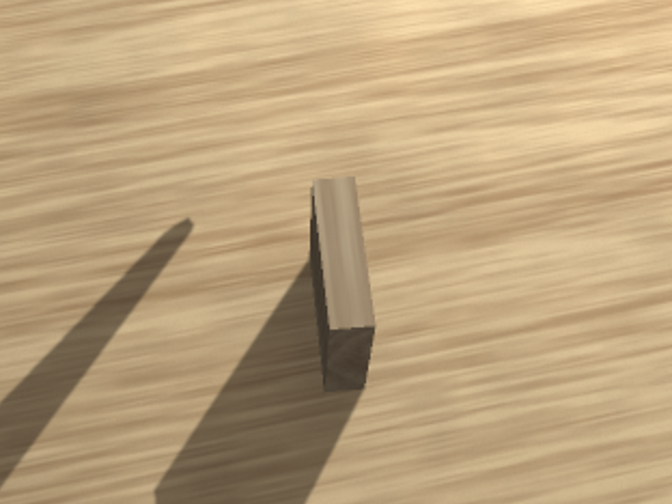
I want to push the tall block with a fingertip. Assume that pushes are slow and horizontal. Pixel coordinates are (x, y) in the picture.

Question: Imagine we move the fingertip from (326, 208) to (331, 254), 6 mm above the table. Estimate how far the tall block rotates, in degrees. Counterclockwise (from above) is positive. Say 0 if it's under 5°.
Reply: 0
